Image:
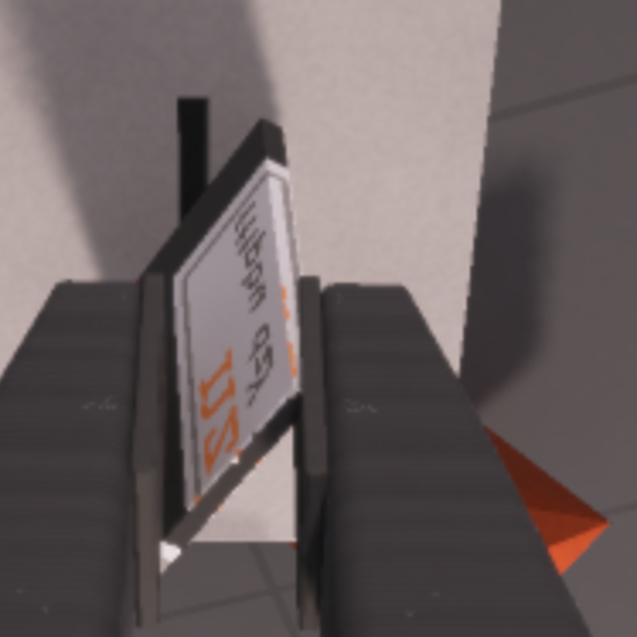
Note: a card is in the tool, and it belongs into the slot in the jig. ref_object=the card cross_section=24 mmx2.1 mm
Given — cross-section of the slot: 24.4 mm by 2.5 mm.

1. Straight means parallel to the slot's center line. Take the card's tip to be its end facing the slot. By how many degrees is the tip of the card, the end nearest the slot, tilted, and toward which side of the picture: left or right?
2° to the left
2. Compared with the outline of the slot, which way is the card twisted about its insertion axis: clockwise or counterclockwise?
It's twisted clockwise.
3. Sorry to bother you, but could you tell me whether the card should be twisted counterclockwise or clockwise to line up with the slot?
Counterclockwise
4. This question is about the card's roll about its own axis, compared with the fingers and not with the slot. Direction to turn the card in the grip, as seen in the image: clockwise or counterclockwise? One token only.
counterclockwise
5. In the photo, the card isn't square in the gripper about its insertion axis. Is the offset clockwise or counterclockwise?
Clockwise
